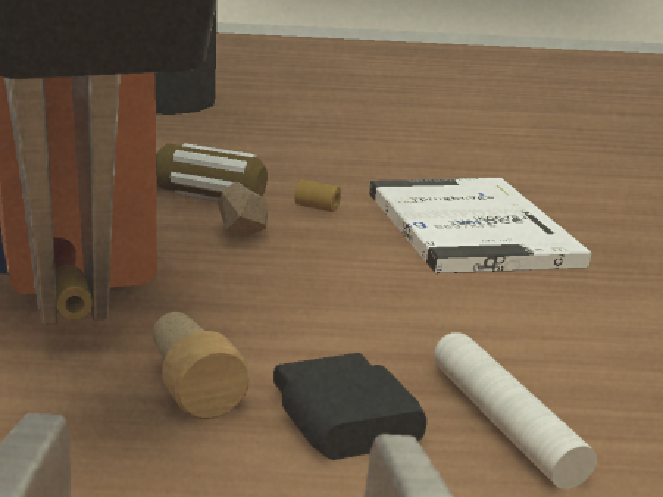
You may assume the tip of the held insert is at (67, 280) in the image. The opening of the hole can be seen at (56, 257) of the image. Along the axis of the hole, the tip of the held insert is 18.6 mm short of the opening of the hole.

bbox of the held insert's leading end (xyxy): [49, 264, 85, 296]
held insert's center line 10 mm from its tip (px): (71, 294)
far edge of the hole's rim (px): (62, 275)
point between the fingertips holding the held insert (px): (72, 312)
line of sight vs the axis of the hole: 23 deg
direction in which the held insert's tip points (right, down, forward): [-0.27, -0.52, 0.81]
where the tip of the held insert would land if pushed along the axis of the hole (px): (60, 256)
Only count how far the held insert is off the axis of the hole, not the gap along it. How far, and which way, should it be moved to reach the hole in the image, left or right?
1 mm left
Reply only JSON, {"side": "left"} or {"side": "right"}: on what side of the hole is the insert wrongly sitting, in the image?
{"side": "right"}
